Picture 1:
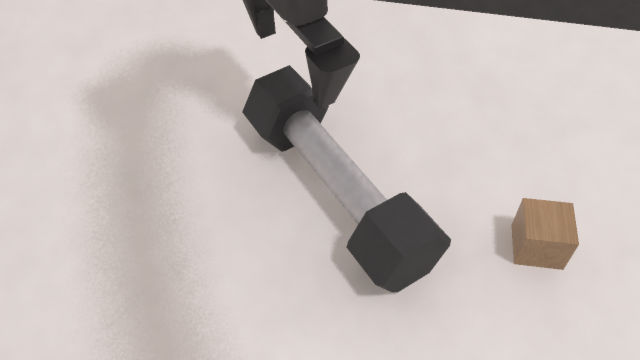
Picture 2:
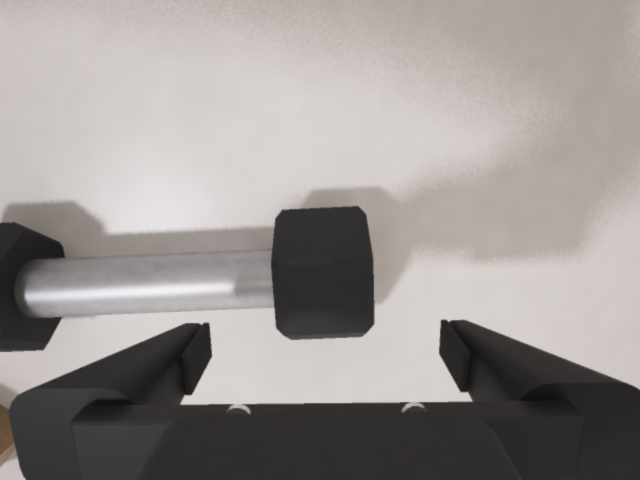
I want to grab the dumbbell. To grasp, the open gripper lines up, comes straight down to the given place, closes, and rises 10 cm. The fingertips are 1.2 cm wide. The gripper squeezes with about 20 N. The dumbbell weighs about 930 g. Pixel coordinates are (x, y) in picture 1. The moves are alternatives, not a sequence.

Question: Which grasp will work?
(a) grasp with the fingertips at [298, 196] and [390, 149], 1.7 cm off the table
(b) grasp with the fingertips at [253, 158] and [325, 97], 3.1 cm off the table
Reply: (a)
